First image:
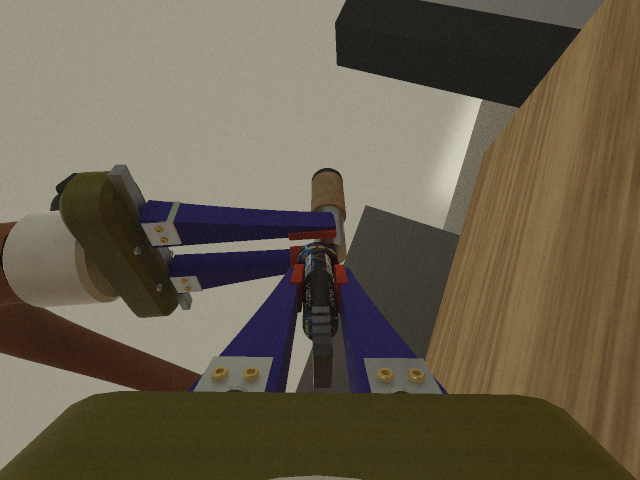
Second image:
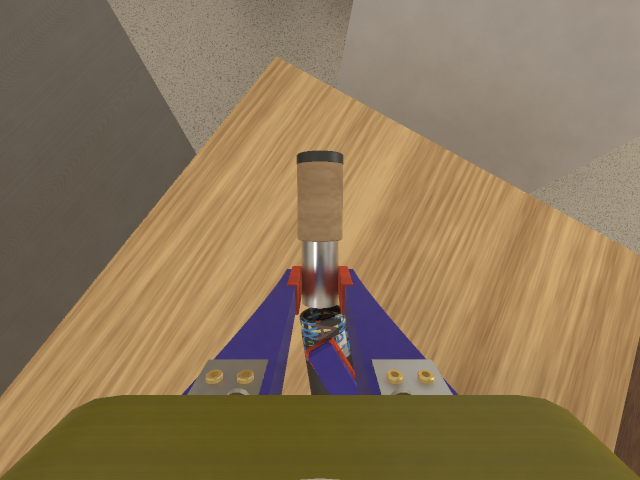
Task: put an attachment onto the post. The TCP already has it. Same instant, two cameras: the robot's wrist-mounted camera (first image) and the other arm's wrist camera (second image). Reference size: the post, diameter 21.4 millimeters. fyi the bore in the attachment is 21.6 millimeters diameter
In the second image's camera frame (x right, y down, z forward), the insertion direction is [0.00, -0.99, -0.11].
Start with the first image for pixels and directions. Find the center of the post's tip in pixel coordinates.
(329,255)
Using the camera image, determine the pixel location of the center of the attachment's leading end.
(317,258)
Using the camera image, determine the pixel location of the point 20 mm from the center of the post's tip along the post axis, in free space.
(330,280)
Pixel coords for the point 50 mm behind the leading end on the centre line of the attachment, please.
(320,322)
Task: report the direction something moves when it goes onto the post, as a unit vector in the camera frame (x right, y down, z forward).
[0.00, -0.70, 0.72]
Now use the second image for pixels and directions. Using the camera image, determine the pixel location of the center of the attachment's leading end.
(321,312)
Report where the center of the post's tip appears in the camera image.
(319,302)
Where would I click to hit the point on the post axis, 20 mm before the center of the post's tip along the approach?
(319,334)
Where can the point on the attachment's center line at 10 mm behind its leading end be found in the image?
(324,329)
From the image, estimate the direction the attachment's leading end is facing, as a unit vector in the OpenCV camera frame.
[-0.16, -0.98, -0.14]
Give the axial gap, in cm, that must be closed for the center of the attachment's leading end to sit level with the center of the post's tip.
0.3 cm
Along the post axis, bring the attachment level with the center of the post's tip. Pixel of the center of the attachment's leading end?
(321,306)
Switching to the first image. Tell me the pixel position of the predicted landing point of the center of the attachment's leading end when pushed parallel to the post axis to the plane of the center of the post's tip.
(317,254)
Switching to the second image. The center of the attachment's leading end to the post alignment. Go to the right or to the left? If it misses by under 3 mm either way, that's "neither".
neither
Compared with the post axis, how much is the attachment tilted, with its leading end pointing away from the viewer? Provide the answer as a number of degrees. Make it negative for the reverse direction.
-2
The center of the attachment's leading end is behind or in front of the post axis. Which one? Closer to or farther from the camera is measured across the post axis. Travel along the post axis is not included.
In front
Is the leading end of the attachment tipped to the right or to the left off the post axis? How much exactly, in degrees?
Left, 9 degrees
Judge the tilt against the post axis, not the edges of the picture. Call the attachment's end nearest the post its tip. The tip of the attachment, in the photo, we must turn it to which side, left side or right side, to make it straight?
right
